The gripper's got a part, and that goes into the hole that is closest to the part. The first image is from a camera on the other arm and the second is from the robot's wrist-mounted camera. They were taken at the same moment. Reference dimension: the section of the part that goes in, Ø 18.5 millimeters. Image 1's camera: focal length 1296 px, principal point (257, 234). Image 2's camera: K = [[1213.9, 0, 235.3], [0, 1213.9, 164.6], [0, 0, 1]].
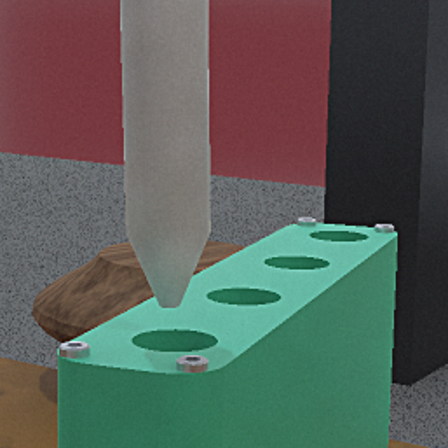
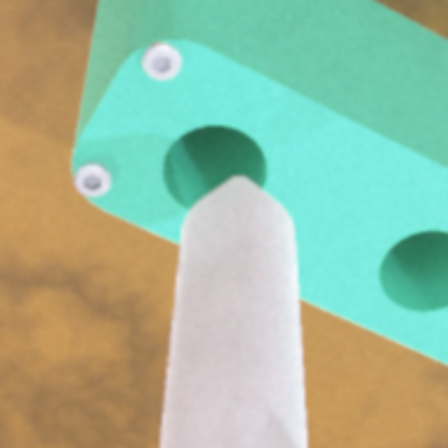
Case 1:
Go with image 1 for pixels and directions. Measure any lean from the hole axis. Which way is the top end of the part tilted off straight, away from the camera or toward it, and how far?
Toward the camera, 3 degrees
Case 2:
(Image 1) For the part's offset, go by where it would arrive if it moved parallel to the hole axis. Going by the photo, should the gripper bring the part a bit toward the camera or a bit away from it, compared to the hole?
A bit toward the camera, 4 mm.
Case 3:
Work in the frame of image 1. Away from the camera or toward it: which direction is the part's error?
Away from the camera.
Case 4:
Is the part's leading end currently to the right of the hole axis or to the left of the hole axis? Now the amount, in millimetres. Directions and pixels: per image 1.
1 mm left
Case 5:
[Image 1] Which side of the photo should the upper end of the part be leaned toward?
The right.
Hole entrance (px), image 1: (174, 340)
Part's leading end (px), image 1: (169, 305)
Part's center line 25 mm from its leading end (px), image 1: (167, 194)
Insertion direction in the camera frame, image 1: [-0.03, 0.98, 0.18]
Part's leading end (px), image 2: (239, 187)
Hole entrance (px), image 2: (215, 171)
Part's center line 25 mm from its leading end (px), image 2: (237, 265)
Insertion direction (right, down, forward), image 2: [-0.03, -0.50, 0.86]
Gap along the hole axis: 7 mm
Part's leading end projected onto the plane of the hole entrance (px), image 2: (238, 167)
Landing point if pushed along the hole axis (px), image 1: (169, 335)
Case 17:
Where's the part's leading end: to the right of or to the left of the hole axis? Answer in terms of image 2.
Right
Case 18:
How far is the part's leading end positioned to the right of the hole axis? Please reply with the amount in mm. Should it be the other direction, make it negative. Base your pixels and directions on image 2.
4
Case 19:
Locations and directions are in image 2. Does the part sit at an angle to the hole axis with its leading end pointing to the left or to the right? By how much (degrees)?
2 deg right
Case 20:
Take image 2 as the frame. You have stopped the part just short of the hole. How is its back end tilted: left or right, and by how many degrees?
Left, 2°
